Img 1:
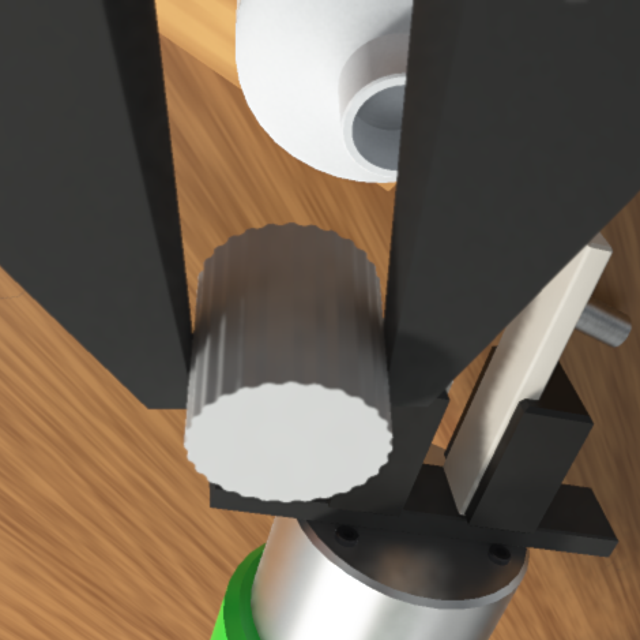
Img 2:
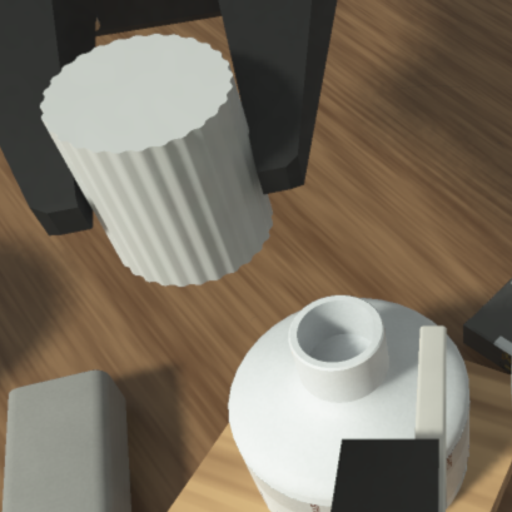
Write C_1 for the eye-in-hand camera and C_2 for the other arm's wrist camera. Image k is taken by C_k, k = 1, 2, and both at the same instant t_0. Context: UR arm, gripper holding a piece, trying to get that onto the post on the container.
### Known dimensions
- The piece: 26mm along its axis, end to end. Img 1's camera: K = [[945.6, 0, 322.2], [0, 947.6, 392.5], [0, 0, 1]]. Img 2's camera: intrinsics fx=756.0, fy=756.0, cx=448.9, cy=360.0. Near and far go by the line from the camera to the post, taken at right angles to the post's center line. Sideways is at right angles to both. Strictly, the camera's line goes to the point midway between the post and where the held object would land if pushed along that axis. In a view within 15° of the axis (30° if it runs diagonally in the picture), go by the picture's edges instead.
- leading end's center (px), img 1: [289, 291]
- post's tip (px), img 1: [401, 129]
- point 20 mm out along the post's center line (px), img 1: [412, 207]
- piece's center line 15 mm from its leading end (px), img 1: [289, 375]
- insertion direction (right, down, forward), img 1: [-0.03, -0.77, 0.64]
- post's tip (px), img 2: [336, 330]
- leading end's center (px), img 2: [195, 226]
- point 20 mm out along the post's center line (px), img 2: [321, 264]
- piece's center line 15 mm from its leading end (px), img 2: [165, 155]
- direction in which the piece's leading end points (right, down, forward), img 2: [0.02, 0.56, 0.83]
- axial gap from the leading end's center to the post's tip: 36 mm
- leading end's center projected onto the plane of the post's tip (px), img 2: [246, 356]
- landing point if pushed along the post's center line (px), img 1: [287, 137]
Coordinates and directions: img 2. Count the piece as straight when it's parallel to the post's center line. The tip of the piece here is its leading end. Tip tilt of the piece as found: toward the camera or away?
As found, the tip is tilted 1.9° away from the camera.
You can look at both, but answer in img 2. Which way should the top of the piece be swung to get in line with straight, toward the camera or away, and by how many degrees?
Away from the camera, 1.9°
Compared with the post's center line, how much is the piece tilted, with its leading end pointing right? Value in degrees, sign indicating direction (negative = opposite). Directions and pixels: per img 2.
0.7
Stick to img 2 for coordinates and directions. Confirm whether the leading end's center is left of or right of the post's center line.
left
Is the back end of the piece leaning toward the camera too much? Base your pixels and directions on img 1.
No
